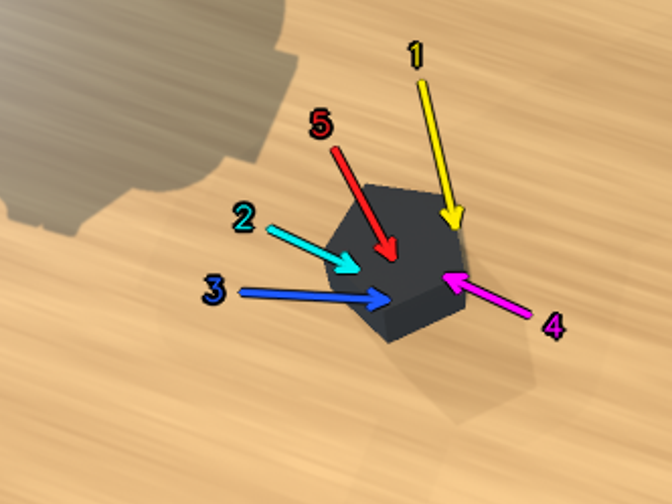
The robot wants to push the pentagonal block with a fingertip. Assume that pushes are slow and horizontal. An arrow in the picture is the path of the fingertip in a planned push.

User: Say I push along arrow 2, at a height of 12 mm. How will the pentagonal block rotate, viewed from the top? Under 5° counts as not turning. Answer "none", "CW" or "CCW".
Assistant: CCW

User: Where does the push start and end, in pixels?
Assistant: From [270, 228] to [355, 269]
